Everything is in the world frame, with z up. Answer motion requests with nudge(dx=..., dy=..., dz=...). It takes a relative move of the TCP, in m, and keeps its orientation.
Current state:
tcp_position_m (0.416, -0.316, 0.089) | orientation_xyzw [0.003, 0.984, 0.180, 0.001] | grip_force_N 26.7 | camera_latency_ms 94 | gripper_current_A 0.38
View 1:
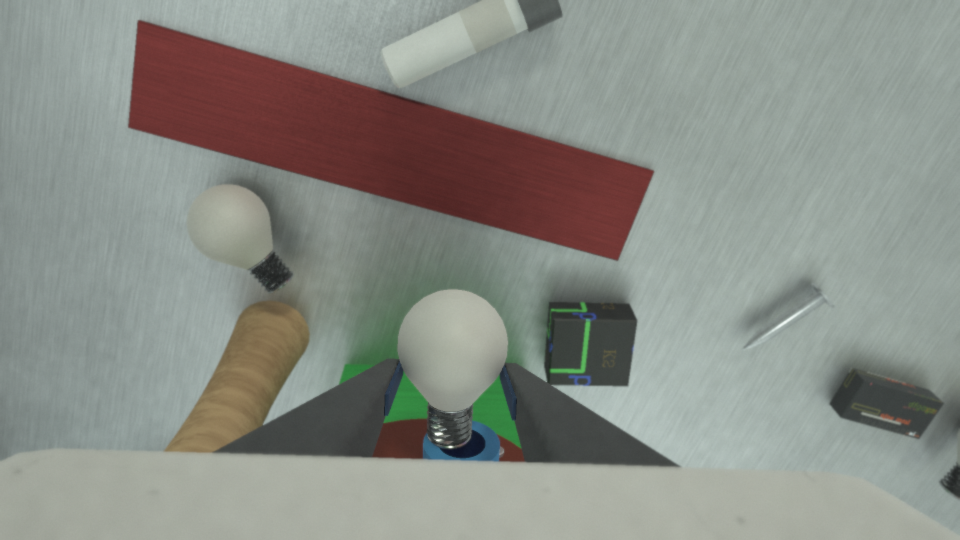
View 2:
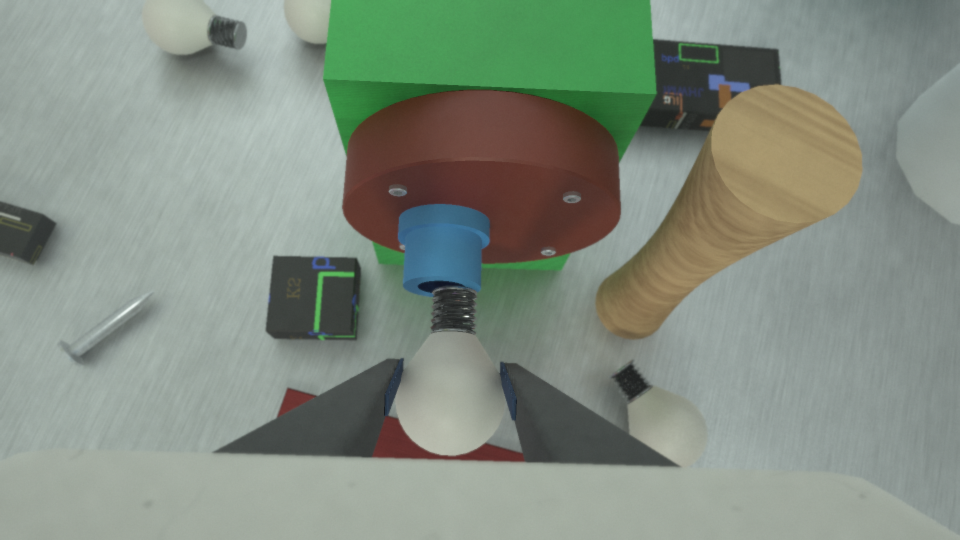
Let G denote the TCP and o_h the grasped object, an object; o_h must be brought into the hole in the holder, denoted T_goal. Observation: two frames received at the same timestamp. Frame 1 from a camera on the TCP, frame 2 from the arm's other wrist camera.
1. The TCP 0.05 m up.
nudge(dx=0.000, dy=0.000, dz=0.050)
